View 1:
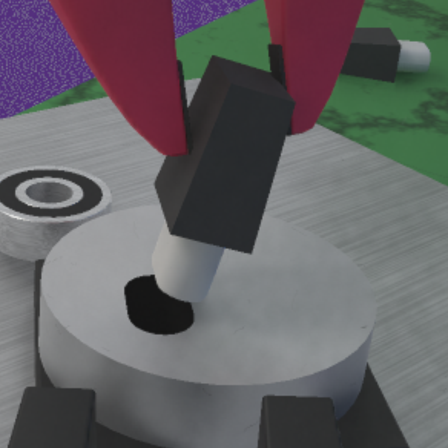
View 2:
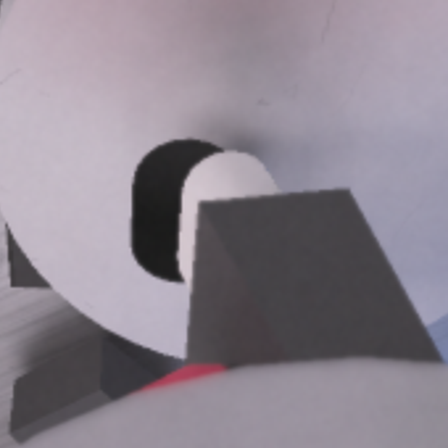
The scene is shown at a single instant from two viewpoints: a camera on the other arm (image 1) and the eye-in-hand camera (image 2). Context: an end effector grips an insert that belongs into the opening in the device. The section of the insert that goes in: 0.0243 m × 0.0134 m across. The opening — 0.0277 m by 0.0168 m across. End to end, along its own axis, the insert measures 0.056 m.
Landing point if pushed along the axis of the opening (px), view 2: (218, 199)
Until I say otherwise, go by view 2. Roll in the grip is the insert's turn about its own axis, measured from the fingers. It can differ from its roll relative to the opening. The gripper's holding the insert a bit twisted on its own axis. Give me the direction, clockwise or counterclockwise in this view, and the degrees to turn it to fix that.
Counterclockwise, 9.8°
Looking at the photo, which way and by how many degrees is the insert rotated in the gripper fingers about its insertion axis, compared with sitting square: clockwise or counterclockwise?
clockwise, 9.8°
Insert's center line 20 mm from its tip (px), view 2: (266, 299)
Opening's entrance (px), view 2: (185, 215)
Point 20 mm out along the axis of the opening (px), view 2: (191, 300)
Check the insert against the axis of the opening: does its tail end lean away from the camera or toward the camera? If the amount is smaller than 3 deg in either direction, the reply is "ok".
ok
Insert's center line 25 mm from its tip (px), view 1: (209, 192)
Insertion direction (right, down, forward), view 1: [-0.10, 0.91, 0.41]
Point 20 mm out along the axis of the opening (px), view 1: (165, 235)
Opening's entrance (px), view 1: (158, 303)
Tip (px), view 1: (177, 279)
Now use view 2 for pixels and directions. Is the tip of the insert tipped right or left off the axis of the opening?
Left
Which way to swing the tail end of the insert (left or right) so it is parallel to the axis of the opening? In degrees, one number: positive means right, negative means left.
-14.7
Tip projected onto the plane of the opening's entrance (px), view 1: (175, 296)
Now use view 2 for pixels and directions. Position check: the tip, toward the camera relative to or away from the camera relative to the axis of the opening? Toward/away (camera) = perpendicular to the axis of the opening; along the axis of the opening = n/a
Toward
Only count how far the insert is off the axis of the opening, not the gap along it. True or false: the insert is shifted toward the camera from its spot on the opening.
True
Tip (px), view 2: (220, 219)
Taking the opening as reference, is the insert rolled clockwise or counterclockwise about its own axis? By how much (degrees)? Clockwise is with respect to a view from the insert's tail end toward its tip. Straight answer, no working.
0.0 deg
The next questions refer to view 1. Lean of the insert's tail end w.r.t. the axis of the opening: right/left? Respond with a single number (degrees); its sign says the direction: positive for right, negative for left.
+13.4
